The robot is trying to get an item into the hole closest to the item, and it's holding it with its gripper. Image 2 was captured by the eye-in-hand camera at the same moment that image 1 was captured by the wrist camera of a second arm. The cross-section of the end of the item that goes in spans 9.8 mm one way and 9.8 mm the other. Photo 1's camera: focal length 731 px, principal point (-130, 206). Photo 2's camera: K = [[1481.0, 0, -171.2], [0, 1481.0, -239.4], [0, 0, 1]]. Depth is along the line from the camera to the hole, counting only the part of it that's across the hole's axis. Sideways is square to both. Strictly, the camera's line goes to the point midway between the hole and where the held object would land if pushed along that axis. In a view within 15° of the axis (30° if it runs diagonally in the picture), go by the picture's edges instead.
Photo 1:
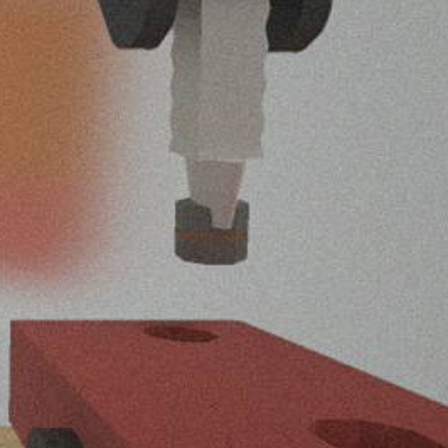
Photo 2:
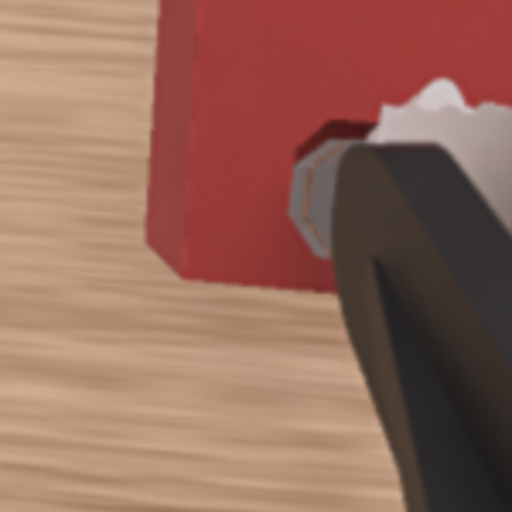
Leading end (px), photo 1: (209, 257)
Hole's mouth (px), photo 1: (179, 333)
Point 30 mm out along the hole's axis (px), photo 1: (184, 147)
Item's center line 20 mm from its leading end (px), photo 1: (213, 133)
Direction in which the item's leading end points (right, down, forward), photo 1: [0.05, 0.98, 0.17]
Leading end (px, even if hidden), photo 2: (344, 201)
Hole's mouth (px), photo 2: (351, 179)
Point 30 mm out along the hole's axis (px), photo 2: (488, 242)
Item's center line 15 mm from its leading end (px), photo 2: (421, 212)
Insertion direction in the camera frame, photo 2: [0.01, 0.12, 0.99]
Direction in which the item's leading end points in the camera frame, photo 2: [-0.06, 0.23, 0.97]
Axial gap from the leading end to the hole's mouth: 12 mm
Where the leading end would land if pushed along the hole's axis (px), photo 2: (300, 179)
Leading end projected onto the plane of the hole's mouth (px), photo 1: (207, 333)
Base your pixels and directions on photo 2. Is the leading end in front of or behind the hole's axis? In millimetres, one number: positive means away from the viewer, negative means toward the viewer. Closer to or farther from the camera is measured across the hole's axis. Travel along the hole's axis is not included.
-4
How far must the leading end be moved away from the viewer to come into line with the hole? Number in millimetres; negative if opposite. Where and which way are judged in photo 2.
4
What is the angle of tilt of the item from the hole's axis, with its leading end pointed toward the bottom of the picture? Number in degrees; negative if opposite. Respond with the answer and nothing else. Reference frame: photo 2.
7
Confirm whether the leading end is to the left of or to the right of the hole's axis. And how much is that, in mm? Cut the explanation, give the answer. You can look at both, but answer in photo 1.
4 mm right
